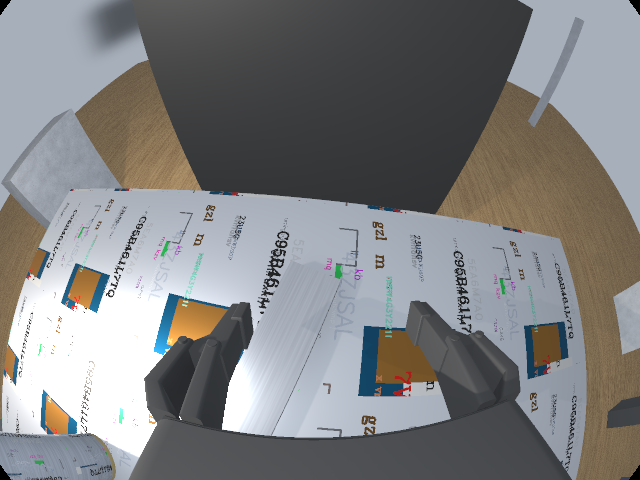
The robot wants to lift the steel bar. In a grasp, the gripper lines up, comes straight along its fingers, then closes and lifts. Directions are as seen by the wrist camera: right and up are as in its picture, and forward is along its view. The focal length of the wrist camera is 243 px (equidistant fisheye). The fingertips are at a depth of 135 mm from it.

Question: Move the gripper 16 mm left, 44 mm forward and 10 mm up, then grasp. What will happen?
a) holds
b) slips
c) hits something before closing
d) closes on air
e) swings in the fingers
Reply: b

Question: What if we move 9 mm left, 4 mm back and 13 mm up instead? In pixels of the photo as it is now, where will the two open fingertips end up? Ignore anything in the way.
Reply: (234, 296) and (397, 297)
